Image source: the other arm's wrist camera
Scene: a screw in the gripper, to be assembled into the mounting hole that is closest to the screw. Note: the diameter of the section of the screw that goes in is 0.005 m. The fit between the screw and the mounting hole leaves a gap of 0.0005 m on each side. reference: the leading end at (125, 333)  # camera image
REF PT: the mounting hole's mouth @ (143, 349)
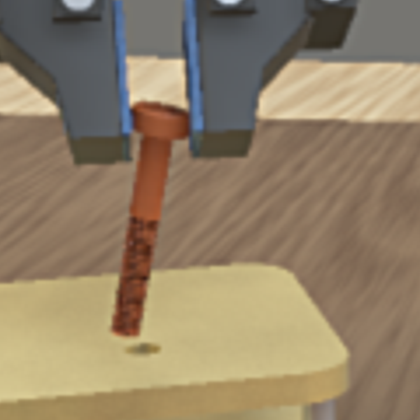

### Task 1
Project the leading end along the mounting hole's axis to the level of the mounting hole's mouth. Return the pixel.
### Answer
(126, 351)
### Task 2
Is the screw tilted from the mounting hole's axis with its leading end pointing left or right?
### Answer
left
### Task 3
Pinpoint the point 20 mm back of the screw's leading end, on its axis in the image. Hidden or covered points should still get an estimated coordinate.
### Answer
(145, 210)
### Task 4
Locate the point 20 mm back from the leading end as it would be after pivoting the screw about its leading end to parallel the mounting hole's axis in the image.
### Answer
(116, 208)
